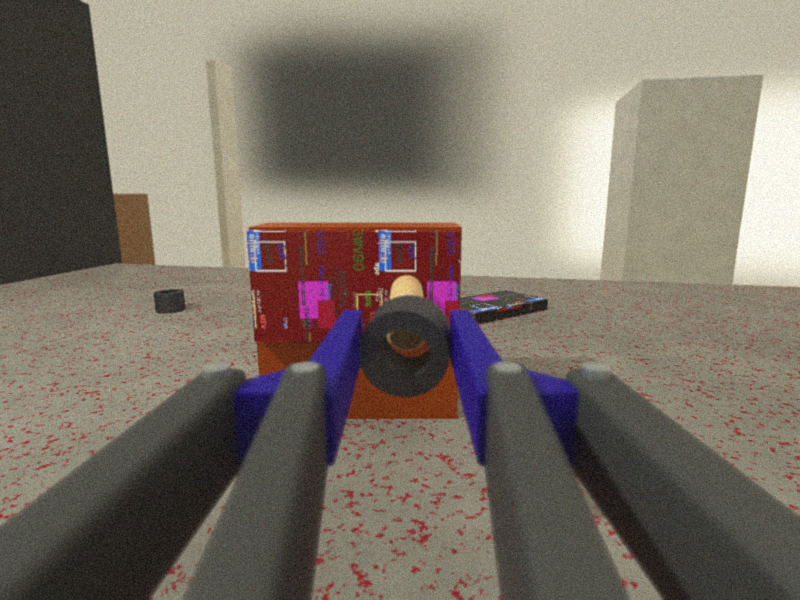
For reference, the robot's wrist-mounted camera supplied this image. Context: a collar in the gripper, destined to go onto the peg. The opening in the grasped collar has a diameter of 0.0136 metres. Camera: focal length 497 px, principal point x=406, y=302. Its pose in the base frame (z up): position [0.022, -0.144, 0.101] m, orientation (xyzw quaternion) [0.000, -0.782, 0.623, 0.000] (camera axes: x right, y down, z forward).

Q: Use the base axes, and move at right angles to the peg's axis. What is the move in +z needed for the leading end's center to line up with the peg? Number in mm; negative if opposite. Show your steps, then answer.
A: Move right ≈ -0.9 mm, along [-1.00, 0.00, 0.02]
Move away from the camera ≈ -0.1 mm, along [-0.02, 0.00, -1.00]
z: -0.9 × 0.02 + -0.1 × -1.0 = 0.1 mm
Answer: 0.1

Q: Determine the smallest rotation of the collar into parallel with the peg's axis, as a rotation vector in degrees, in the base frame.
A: [2, 0, 7]

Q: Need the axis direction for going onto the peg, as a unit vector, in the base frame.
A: [0.00, -1.00, 0.00]

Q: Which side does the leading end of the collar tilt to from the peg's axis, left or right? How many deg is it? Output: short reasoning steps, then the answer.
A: Leading end at x=410, y=334
10 mm back along its center line: x=405, y=346
If it were straight, that would be at x=410, y=345
The difference has a component of 4.4 px left
At about 3.73 px/mm, that's 4.4 / 3.73 = 1.2 mm
Its back end leans asin(1.2 / 10) = 7° that way, so its leading end points right
Answer: Right, 7°

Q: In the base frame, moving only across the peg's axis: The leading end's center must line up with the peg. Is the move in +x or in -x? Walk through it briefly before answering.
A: Move right ≈ -0.9 mm, along [-1.00, 0.00, 0.02]
Move away from the camera ≈ -0.1 mm, along [-0.02, 0.00, -1.00]
x: -0.9 × -1.0 + -0.1 × -0.02 = 0.9 mm
Answer: +x

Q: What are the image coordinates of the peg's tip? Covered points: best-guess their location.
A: x=406, y=331

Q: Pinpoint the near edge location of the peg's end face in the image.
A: x=406, y=313

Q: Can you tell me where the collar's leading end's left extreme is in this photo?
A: x=369, y=333

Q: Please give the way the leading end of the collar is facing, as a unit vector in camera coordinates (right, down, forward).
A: [0.12, -0.26, 0.96]

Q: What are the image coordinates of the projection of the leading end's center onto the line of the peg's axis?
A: x=406, y=334
